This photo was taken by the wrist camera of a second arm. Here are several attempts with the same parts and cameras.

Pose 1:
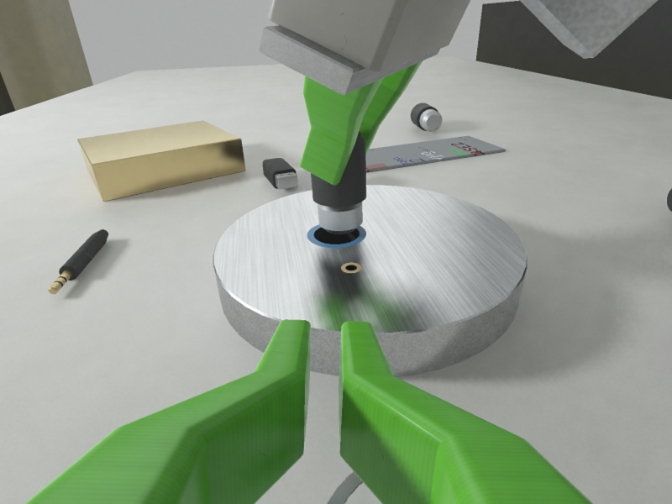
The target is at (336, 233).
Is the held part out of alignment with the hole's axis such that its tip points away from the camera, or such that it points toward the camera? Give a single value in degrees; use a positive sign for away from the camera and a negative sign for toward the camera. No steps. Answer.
-1
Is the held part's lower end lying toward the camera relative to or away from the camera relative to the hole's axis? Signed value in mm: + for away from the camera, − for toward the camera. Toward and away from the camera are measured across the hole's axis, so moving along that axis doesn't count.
5.2
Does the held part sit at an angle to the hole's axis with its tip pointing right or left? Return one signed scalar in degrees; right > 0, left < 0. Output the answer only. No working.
1
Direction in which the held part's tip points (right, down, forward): [0.05, 0.88, 0.47]
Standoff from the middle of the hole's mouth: 0.3 mm

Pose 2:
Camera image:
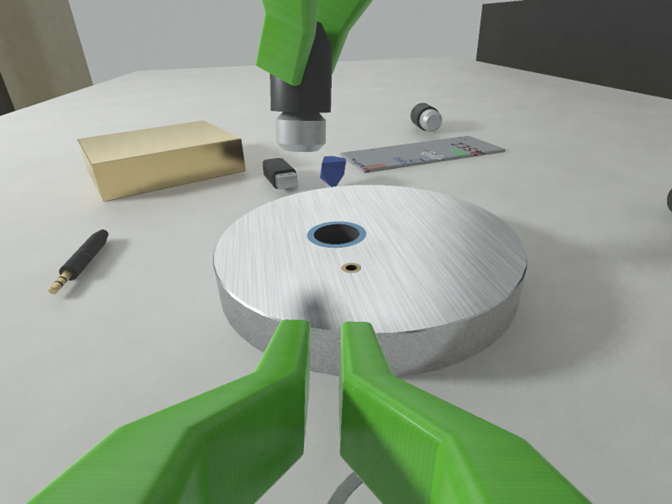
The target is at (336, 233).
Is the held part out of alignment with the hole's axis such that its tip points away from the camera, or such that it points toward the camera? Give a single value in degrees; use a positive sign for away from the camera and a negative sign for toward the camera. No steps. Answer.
-9
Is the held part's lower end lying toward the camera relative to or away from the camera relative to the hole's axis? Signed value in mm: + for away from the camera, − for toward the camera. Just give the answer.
2.8
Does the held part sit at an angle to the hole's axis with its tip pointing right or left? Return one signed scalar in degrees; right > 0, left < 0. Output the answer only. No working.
-4
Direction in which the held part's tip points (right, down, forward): [-0.03, 0.94, 0.34]
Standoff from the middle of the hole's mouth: 35.2 mm

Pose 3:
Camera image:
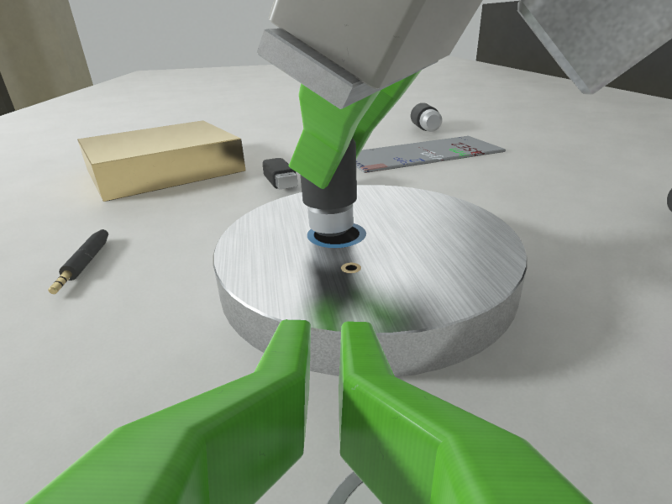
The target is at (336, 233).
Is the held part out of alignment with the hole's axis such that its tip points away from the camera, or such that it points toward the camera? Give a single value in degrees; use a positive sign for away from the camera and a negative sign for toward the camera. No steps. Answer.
0
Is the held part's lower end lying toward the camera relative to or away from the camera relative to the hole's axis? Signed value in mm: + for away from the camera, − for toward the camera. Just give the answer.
2.9
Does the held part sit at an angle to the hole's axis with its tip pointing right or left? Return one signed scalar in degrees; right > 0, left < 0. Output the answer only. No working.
1
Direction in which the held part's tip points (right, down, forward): [0.05, 0.87, 0.49]
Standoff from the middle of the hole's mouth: 0.7 mm
